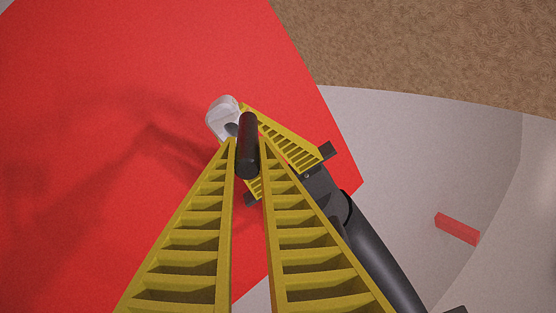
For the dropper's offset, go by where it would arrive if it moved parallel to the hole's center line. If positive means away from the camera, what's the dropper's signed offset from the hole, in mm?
-18.4 mm
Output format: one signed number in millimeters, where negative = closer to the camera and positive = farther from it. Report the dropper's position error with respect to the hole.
-18.4
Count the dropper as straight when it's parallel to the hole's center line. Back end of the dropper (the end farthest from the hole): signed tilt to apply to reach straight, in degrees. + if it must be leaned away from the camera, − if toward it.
-2°
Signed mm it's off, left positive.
-11.0 mm
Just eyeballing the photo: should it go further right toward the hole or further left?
It should go further left.
